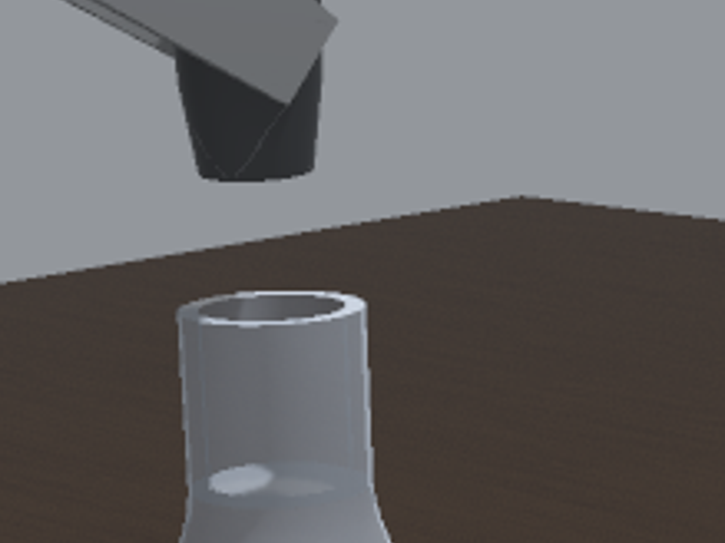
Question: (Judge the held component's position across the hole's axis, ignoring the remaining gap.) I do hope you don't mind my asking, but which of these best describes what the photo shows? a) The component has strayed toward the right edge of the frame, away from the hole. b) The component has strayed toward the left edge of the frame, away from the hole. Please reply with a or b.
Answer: b
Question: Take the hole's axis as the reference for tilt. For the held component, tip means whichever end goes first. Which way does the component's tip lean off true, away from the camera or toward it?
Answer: Away
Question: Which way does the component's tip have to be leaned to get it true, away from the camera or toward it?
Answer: Toward
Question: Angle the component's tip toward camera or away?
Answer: toward
